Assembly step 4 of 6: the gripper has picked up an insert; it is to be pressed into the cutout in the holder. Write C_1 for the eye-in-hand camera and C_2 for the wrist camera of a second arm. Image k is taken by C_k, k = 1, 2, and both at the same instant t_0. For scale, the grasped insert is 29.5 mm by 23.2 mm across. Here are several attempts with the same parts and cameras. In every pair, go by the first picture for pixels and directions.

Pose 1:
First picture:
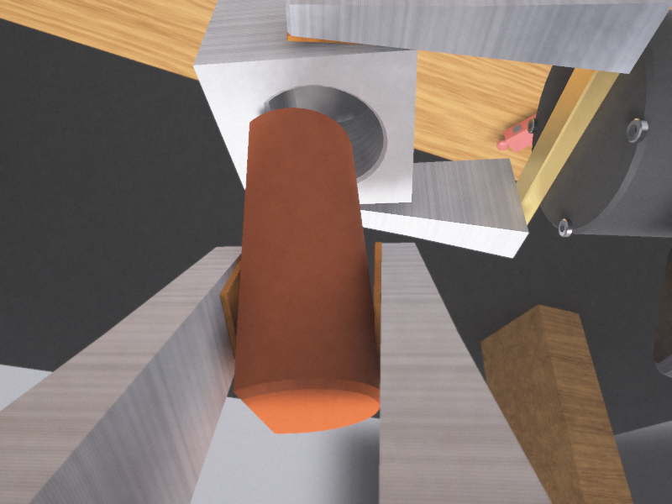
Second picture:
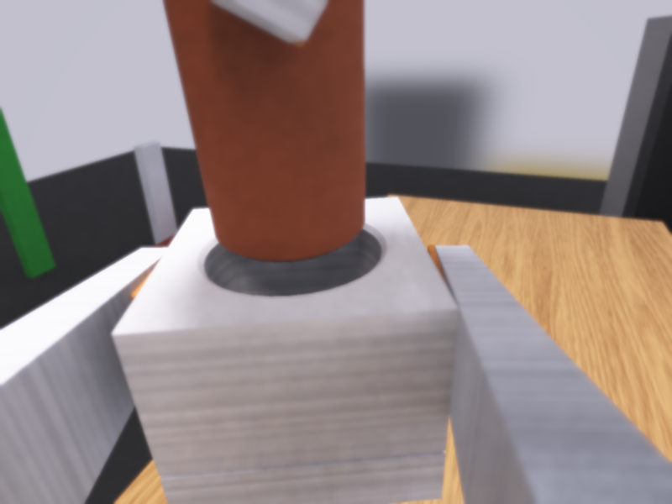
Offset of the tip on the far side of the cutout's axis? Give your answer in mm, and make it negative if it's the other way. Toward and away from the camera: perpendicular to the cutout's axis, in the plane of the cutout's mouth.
2.0

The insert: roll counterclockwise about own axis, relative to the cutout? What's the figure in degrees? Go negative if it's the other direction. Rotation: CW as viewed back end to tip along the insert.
-0.5

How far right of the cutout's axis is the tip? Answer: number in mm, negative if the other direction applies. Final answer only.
-5.8

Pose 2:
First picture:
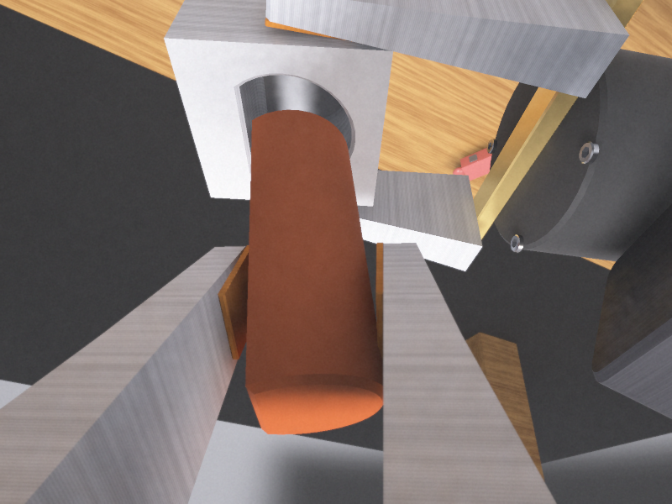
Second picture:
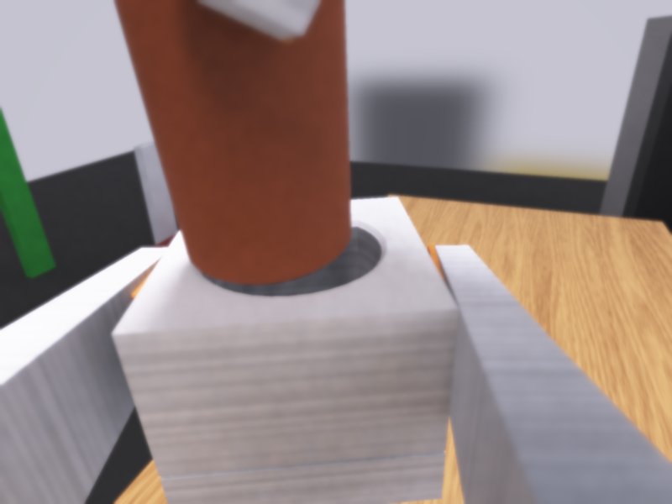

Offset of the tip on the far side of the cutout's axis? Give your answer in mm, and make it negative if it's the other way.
3.5

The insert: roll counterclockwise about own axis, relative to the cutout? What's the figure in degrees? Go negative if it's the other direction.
-0.7

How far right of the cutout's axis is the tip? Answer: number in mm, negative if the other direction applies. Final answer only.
1.9
